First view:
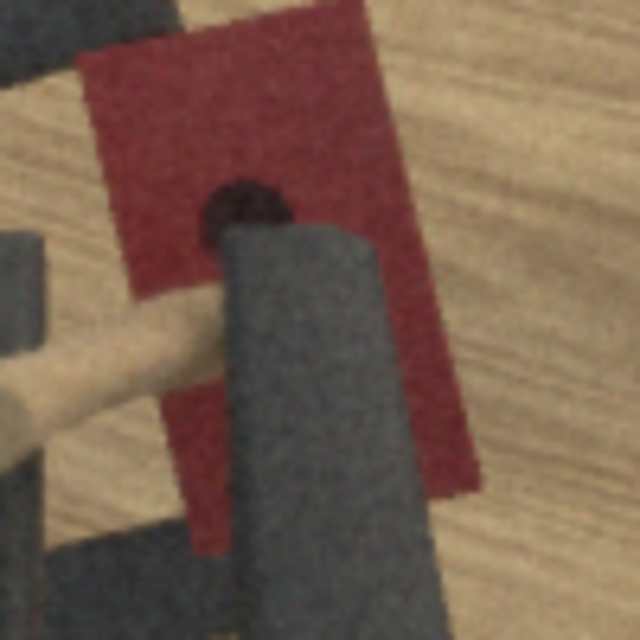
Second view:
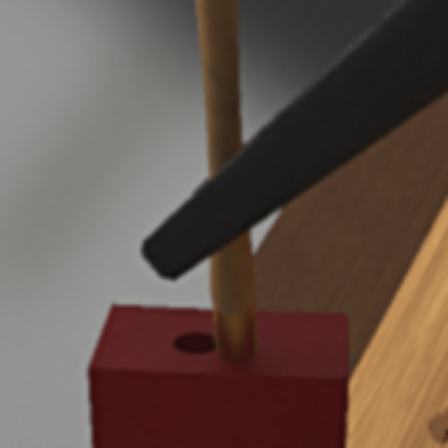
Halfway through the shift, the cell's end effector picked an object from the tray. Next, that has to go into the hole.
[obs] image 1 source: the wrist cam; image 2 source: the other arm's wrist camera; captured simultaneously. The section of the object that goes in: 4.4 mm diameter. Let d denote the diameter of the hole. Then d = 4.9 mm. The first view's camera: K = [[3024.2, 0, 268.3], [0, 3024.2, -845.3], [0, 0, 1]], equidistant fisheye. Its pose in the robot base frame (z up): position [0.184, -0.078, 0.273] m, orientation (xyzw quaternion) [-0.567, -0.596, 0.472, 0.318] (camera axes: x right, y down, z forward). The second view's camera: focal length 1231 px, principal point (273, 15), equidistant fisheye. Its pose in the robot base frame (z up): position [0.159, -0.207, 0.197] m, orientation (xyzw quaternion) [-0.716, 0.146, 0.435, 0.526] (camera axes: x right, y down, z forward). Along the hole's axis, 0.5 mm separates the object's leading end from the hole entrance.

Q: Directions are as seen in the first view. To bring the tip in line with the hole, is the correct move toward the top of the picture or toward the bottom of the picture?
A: up
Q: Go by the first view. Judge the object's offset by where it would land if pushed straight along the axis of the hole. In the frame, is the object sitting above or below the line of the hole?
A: Below
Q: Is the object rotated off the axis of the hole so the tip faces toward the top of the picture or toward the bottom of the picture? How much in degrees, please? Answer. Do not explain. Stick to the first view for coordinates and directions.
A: 0°
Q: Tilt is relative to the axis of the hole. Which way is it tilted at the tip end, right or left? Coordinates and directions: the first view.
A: right
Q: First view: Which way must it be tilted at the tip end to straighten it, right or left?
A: left
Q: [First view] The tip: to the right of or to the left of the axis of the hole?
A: left
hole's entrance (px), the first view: (246, 227)
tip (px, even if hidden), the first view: (220, 324)
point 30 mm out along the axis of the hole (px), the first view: (227, 266)
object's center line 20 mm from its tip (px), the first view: (119, 363)
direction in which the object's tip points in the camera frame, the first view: [0.20, 0.29, 0.94]
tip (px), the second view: (237, 351)
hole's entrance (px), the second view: (196, 343)
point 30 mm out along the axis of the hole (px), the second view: (194, 67)
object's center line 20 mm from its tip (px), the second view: (227, 186)
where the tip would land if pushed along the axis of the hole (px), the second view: (237, 355)
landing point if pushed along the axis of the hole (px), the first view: (221, 323)
